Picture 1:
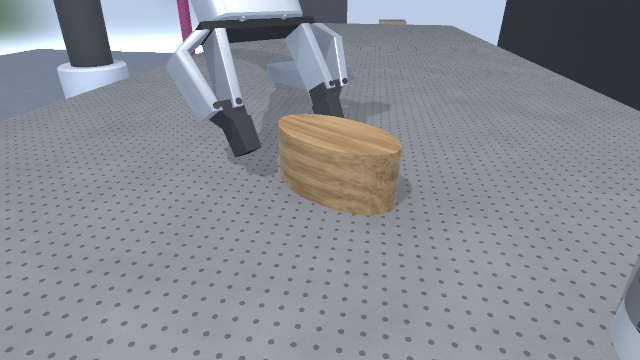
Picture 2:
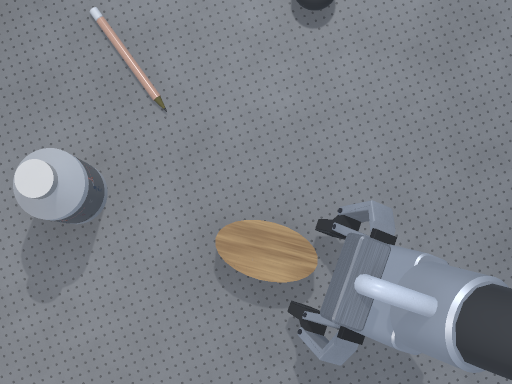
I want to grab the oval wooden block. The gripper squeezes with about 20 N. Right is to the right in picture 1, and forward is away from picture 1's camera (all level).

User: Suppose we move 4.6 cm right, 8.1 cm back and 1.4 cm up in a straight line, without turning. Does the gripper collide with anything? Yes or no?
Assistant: Yes
